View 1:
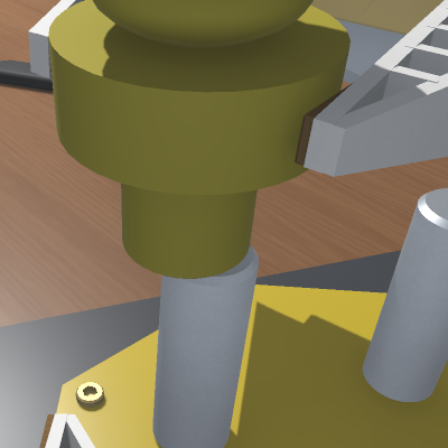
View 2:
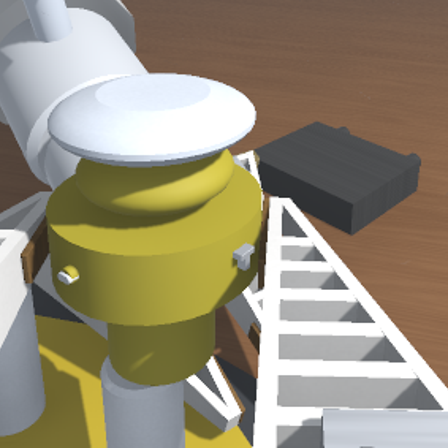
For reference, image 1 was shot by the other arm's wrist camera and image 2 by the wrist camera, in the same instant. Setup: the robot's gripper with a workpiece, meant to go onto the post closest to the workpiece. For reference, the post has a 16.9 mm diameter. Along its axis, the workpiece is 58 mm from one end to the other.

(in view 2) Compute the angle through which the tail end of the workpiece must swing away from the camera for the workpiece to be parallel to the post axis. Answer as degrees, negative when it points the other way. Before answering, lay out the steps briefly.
Bottom at (163, 347)
50 mm back along its center line: (155, 130)
If it were straight, that would be at (153, 135)
The difference has a component of 4.7 px away from the camera
At about 2.26 px/mm, that's 4.7 / 2.26 = 2.1 mm
Its tail end leans asin(2.1 / 50) = 2° that way, so its bottom points towards the camera
Final answer: -2

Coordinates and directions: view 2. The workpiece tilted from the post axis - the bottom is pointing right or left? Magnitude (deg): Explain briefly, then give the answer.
Bottom at (163, 347)
50 mm back along its center line: (155, 130)
If it were straight, that would be at (153, 135)
The difference has a component of 2.7 px right
At about 5.42 px/mm, that's 2.7 / 5.42 = 0.5 mm
Its tail end leans asin(0.5 / 50) = 1° that way, so its bottom points left
Final answer: 1 degree left

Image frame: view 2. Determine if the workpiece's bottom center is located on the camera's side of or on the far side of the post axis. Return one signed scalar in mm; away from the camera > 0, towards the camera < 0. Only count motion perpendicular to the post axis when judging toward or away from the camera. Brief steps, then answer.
View 2: bottom at (163, 347), post at (141, 362)
View 1: bottom at (185, 239), post at (211, 251)
Let g be the gap along the axis, d the offset away from view 2's camera, and s the offset to the right in view 2
s ≈ 4.5 mm
In view 2 it looks 2.2 mm out along the axis: 0.72 g + 0.69 d - 0.01 s = 2.2
In view 1 it looks 1.6 mm out along the axis: 0.82 g - 0.56 d + 0.15 s = 1.6
Solving: g = 2.0 mm, d = 1.2 mm
Final answer: +1.2

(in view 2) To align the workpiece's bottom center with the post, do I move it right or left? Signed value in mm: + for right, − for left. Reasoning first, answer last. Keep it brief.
Bottom at (163, 347), post at (141, 362)
Gap along the axis ≈ 2.0 mm
Pushed straight on, it lands at (163, 354)
Its miss has a component of 22.0 px right
Scale that way ≈ 4.86 px/mm
Offset = 22.0 / 4.86 = 4.5 mm
Final answer: -4.5

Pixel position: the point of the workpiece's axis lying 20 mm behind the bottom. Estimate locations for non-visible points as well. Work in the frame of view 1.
(191, 135)

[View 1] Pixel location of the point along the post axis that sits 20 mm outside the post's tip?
(223, 147)

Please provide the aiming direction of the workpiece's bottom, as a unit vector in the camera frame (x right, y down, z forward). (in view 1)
[-0.01, 0.76, 0.65]

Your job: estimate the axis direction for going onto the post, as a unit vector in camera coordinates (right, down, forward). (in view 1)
[-0.03, 0.78, 0.62]

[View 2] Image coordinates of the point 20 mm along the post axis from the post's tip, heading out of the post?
(137, 283)

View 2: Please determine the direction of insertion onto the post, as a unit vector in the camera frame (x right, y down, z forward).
[-0.03, 0.94, 0.34]

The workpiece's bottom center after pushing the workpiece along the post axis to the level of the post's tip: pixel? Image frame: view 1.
(184, 248)
